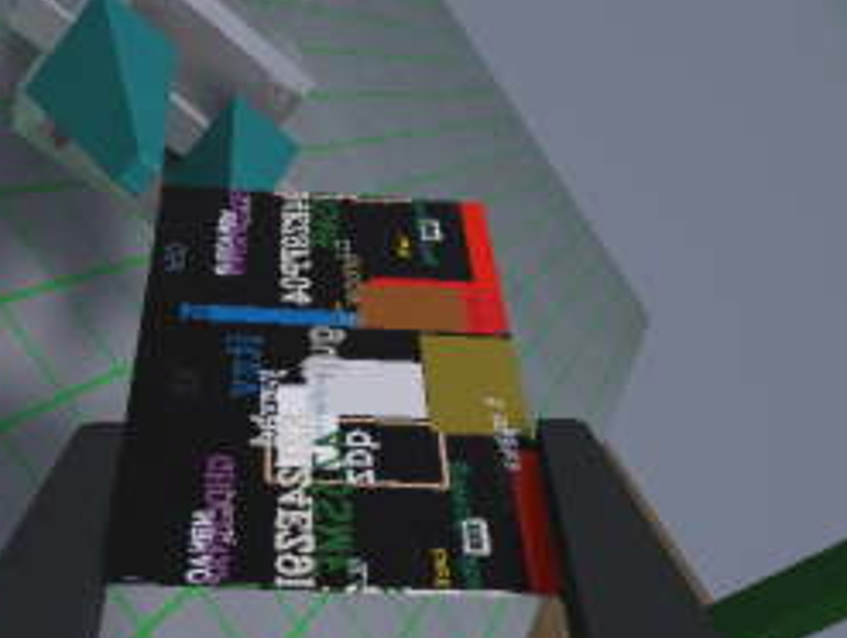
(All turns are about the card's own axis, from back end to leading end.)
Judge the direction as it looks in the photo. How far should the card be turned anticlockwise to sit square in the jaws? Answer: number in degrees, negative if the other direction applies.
+5
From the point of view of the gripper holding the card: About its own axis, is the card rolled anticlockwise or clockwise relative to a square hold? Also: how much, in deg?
clockwise, 5 degrees
